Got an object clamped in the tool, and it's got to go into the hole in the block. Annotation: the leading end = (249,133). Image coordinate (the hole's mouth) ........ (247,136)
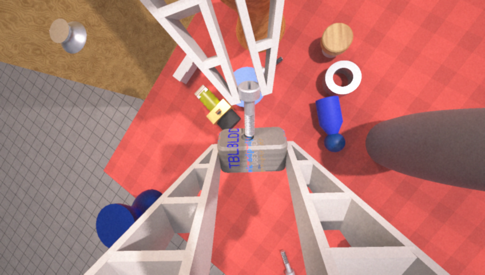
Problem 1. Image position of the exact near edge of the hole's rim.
(247,140)
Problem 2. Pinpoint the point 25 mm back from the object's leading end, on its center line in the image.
(249,89)
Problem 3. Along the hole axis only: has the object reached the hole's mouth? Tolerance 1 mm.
yes
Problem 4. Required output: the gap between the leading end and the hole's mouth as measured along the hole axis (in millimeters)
0.8 mm
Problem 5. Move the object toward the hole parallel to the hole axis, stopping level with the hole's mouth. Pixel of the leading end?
(249,134)
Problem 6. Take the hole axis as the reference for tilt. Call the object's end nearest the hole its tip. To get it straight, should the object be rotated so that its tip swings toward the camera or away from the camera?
Toward the camera
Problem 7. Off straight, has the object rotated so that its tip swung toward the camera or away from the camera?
Away from the camera
